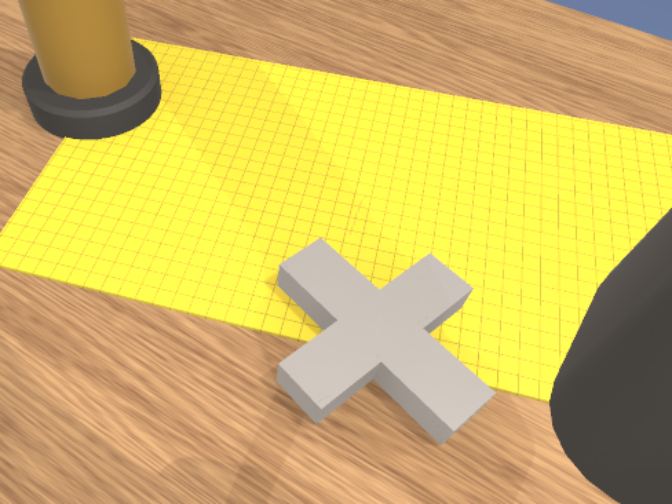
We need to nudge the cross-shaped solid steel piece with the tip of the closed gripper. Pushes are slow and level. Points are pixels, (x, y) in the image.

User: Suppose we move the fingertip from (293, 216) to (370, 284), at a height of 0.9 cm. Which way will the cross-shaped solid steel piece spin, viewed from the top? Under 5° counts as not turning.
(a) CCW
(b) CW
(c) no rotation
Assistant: c
